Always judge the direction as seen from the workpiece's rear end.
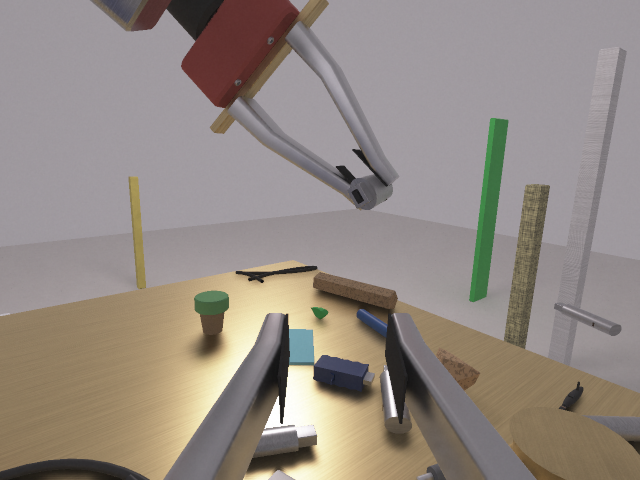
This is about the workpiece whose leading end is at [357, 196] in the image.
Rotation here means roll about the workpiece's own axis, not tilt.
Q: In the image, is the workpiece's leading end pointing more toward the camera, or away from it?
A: Toward

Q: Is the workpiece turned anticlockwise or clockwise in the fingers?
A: Anticlockwise

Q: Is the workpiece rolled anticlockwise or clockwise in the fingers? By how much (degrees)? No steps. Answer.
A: 13 degrees anticlockwise
